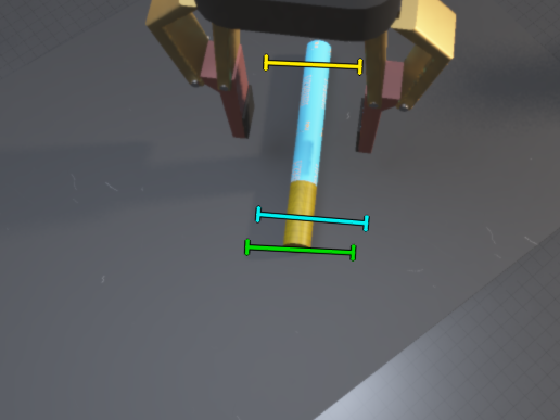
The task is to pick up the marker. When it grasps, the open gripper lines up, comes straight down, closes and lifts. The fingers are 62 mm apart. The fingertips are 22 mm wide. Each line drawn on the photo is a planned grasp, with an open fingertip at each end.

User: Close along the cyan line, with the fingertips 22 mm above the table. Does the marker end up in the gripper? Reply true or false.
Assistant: false
